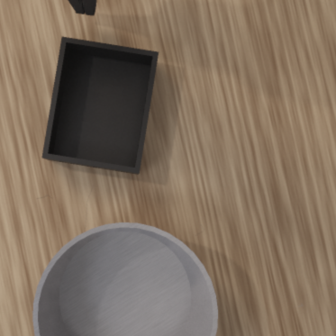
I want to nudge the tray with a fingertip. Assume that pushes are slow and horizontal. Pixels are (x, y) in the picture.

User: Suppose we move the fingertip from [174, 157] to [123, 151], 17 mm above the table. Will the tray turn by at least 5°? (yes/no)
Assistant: yes
